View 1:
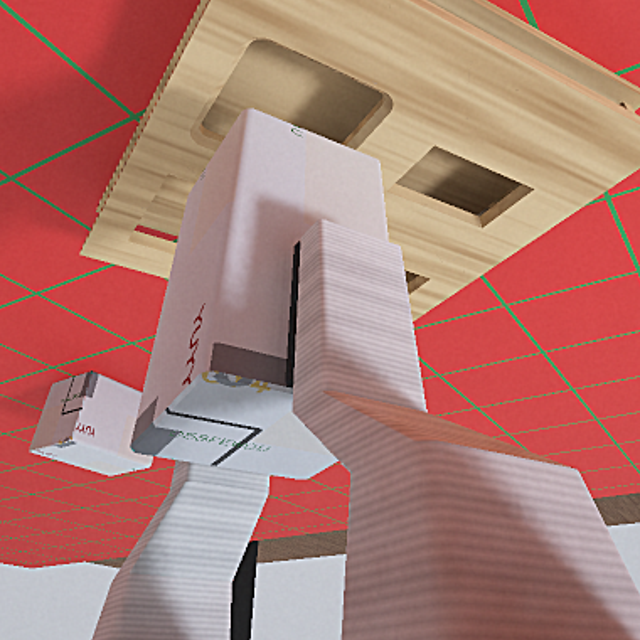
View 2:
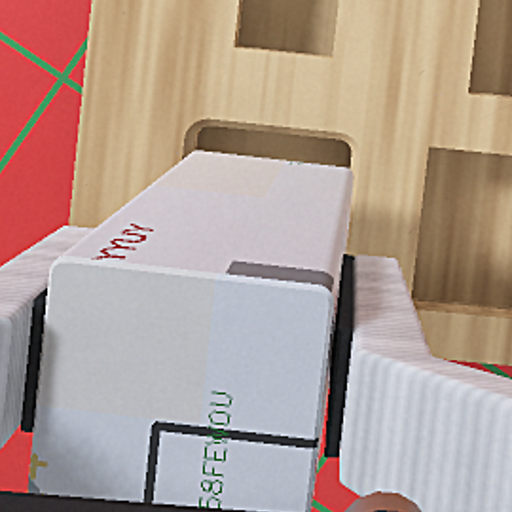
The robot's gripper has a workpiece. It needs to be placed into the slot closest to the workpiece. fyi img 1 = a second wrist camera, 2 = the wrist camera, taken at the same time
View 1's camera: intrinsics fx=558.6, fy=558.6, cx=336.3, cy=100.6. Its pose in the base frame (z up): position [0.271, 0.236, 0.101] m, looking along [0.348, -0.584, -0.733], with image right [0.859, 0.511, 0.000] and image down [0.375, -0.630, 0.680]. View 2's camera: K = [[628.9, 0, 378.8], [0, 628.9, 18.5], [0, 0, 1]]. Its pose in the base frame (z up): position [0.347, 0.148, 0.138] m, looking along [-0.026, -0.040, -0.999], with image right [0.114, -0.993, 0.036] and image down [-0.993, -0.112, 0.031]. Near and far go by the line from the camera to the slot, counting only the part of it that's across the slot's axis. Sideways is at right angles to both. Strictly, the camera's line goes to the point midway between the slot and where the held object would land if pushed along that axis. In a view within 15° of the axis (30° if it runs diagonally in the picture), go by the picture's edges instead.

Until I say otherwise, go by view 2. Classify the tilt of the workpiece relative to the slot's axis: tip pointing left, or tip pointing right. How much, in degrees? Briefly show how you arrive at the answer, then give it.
Tip at (263, 240)
30 mm back along its center line: (216, 334)
If it were straight, that would be at (227, 335)
The difference has a component of 10.1 px left
At about 8.25 px/mm, that's 10.1 / 8.25 = 1.2 mm
Its rear end leans asin(1.2 / 30) = 2° that way, so its tip points right
Final answer: 2 deg right
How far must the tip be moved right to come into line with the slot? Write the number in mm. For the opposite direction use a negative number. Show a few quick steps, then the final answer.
Tip at (263, 240), slot at (265, 212)
Gap along the axis ≈ 14.4 mm
Pushed straight in, it lands at (274, 211)
Its miss has a component of 7.9 px right
Scale that way ≈ 5.22 px/mm
Offset = 7.9 / 5.22 = 1.5 mm
Final answer: -1.5
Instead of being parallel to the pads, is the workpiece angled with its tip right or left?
Right
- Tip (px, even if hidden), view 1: (282, 179)
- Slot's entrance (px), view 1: (289, 120)
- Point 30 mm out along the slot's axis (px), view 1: (278, 245)
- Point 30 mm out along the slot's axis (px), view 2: (235, 283)
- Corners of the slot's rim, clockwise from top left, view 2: (194, 125), (353, 142), (335, 297), (177, 282)
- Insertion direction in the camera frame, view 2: [-0.04, -0.03, 1.00]
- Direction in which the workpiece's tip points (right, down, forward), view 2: [0.01, -0.03, 1.00]
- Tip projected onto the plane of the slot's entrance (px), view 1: (286, 125)
